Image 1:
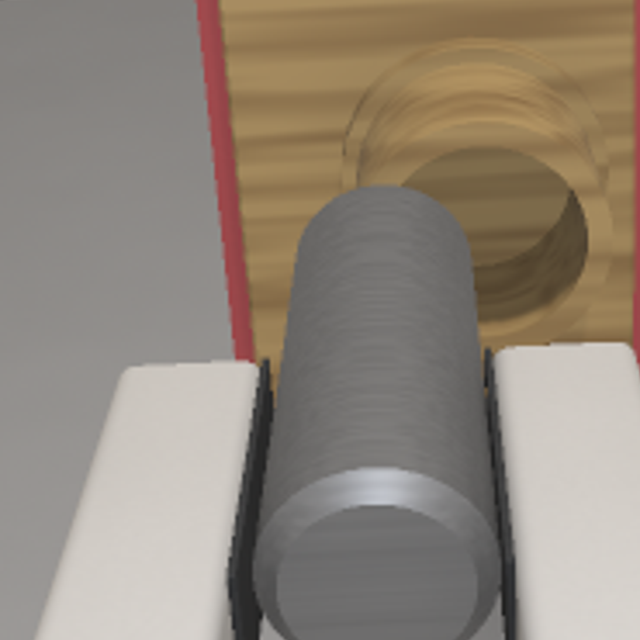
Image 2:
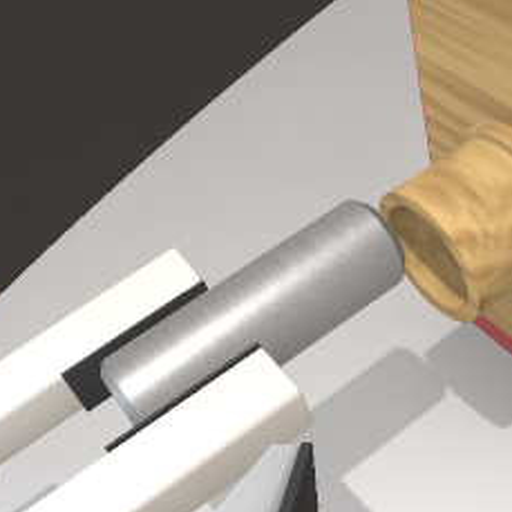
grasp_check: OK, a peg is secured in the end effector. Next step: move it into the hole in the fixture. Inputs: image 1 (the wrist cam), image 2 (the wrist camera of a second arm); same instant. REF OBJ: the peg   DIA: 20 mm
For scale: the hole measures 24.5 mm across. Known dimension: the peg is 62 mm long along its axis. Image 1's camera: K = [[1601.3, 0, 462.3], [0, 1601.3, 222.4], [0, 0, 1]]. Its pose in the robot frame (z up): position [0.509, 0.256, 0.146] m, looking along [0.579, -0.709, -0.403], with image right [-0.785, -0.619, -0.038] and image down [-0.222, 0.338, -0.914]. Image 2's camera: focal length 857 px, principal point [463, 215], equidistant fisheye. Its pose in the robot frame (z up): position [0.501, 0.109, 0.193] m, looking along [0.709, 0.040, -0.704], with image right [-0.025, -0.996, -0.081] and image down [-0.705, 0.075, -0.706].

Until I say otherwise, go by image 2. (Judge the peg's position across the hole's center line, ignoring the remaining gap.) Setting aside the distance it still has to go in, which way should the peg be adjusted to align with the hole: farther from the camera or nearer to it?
Nearer
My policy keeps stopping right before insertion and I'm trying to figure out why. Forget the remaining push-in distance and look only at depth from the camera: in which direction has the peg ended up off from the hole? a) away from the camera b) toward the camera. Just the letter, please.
a
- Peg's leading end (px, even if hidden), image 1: [384, 258]
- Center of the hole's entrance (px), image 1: [483, 244]
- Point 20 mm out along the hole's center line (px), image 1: [492, 323]
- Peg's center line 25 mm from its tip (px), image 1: [381, 364]
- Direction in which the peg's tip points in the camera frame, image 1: [-0.04, -0.40, 0.92]
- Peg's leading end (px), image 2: [380, 236]
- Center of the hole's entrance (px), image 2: [426, 259]
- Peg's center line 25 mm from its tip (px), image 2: [280, 304]
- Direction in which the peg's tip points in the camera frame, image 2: [0.74, -0.51, 0.43]
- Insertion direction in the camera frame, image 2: [0.74, -0.51, 0.43]
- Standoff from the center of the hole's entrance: 2.7 mm
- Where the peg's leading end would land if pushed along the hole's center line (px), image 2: [390, 229]
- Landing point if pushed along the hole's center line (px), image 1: [384, 248]
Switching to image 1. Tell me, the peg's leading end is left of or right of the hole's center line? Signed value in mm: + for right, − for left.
-11.5
